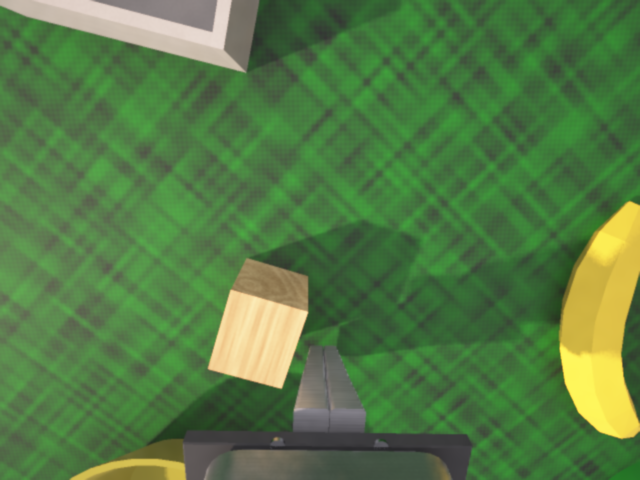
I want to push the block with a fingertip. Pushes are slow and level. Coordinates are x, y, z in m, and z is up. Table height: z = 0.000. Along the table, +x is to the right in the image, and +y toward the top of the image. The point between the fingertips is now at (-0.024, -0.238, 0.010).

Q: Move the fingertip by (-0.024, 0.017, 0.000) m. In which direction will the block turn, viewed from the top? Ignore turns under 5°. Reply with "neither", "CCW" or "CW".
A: CW

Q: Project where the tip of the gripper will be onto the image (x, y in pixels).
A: (271, 327)

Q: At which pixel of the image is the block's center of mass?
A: (262, 318)

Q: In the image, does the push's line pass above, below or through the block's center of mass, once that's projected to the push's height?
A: Below it
